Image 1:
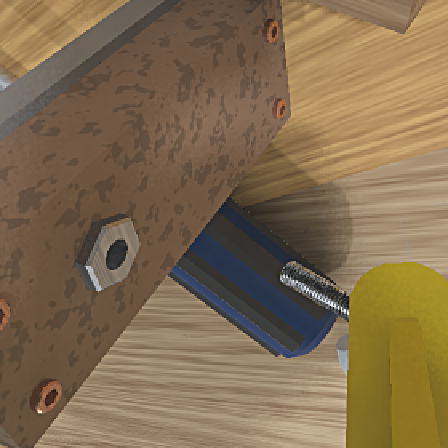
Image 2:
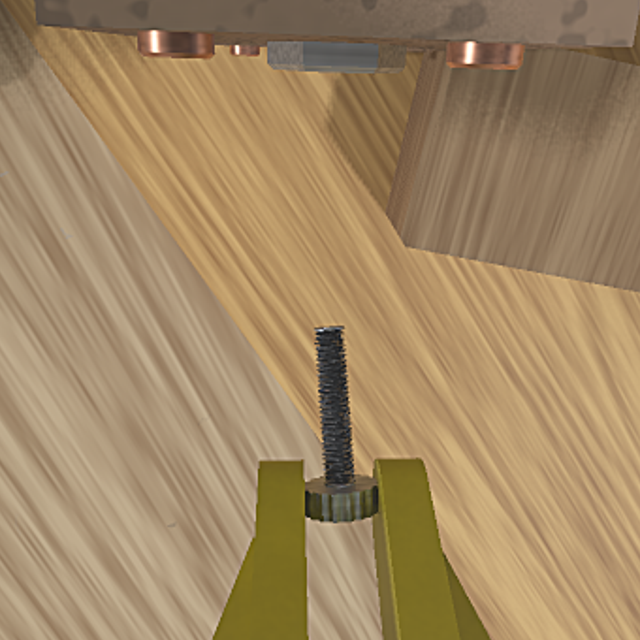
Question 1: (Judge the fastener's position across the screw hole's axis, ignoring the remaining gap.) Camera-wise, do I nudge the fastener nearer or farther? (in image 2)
nearer
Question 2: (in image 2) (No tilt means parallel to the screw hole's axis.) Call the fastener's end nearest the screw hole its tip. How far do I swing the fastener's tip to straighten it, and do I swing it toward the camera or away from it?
17°, toward the camera
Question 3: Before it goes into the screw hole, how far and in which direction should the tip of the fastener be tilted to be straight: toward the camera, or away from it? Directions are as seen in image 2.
17° toward the camera
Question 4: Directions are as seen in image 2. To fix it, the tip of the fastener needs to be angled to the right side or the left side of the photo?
It needs to be angled to the right side.
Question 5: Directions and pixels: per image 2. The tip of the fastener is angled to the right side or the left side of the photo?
It is angled to the left side.
